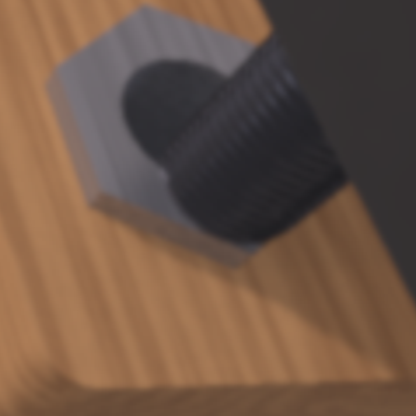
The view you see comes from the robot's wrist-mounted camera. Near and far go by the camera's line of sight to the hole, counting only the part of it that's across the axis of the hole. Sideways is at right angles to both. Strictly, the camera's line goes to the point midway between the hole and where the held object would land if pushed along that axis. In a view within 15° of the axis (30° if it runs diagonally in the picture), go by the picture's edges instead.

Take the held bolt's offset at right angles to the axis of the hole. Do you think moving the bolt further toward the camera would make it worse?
Yes
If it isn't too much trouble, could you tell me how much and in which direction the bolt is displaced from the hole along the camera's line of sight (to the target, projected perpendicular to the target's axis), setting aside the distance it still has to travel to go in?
2.7 mm toward the camera
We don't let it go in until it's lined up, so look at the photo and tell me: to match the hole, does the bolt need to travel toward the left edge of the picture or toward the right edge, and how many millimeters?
Toward the left edge, 3.8 mm
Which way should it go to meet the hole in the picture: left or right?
Left
